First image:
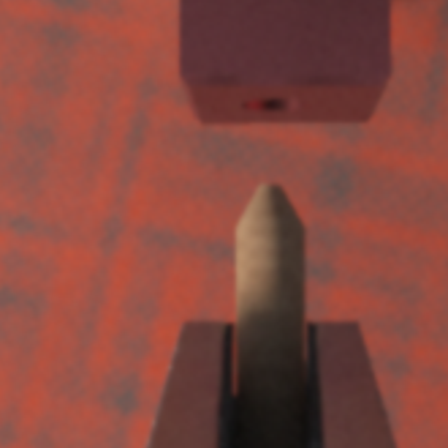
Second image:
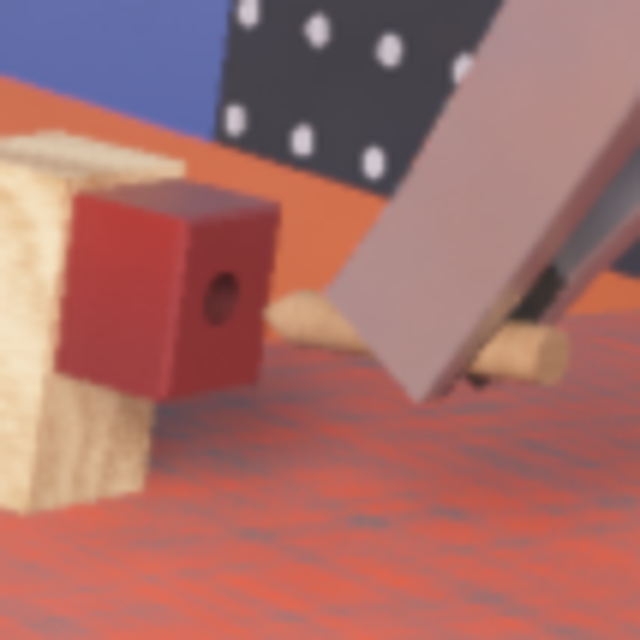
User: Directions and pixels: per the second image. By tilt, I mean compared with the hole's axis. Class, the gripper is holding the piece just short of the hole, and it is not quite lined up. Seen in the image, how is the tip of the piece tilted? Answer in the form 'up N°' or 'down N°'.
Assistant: down 5°
